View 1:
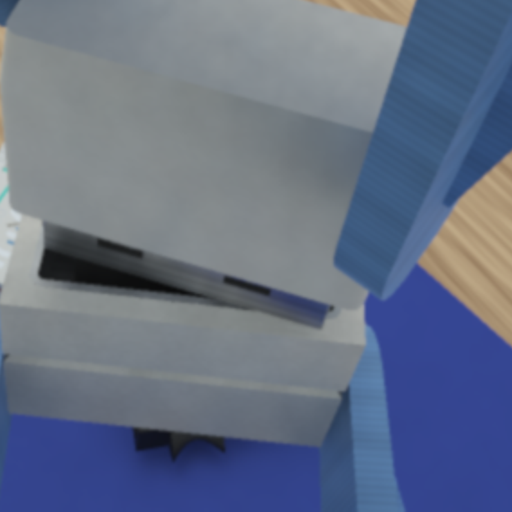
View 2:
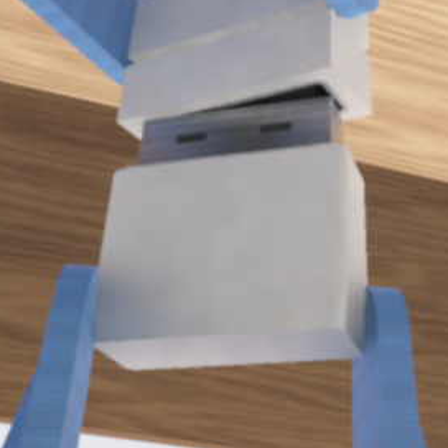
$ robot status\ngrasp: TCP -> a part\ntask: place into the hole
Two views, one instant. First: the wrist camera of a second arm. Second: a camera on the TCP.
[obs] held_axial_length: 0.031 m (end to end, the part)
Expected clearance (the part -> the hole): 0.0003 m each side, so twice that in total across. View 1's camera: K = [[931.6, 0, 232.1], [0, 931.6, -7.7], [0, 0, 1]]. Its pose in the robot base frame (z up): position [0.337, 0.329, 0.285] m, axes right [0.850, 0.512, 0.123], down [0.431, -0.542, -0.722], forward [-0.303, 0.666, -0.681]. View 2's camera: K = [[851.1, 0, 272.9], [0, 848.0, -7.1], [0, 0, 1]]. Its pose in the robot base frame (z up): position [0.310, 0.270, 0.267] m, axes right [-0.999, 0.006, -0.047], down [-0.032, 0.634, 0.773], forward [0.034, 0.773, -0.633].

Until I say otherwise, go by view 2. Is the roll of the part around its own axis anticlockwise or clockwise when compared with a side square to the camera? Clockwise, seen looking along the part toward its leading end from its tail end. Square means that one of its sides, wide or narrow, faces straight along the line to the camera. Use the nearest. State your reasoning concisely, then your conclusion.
Across its leading end, its midline runs from (152, 131) to (337, 107)
Square to the camera, that would run from (144, 113) to (339, 126)
So it's rolled about 21° anticlockwise
So: Anticlockwise
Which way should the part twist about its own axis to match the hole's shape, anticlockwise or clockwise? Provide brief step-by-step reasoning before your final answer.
Across its leading end, its midline runs from (152, 131) to (337, 107)
Matched to the hole, that would run from (161, 140) to (331, 97)
So it's rolled about 11° clockwise
So: Anticlockwise
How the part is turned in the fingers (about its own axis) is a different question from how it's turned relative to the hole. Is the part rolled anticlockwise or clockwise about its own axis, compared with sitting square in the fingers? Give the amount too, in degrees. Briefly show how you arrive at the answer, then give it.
Across its leading end, its midline runs from (152, 131) to (337, 107)
Square in the fingers, that would run from (144, 111) to (339, 128)
So it's rolled about 23° anticlockwise
So: Anticlockwise, 23 deg
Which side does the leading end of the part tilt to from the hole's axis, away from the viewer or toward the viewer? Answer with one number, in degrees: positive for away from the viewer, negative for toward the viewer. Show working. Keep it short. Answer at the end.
Leading end at (242, 119)
30 mm back along its center line: (227, 344)
If it were straight, that would be at (227, 345)
The difference has a component of 1.1 px toward the viewer
At about 2.53 px/mm, that's 1.1 / 2.53 = 0.4 mm
Its tail end leans asin(0.4 / 30) = 1° that way, so its leading end points away from the viewer
So: +1
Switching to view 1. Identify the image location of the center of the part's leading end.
(190, 258)
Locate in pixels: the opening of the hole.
(189, 260)
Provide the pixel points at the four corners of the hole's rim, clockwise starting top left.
(52, 211), (332, 243), (334, 313), (36, 279)
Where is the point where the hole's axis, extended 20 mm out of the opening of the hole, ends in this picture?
(212, 125)
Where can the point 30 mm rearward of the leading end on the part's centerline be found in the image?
(224, 38)
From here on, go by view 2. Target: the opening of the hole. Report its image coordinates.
(242, 118)
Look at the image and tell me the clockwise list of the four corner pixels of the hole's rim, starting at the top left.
(144, 126), (320, 82), (344, 109), (173, 149)
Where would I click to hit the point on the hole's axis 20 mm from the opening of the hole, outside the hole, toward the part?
(233, 259)
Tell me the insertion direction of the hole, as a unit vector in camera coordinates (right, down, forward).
[0.03, -0.78, 0.62]
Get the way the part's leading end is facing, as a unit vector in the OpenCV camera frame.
[0.04, -0.77, 0.63]
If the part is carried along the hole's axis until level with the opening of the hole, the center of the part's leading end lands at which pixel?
(242, 118)
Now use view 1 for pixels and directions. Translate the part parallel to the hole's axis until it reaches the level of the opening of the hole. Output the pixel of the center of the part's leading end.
(189, 260)
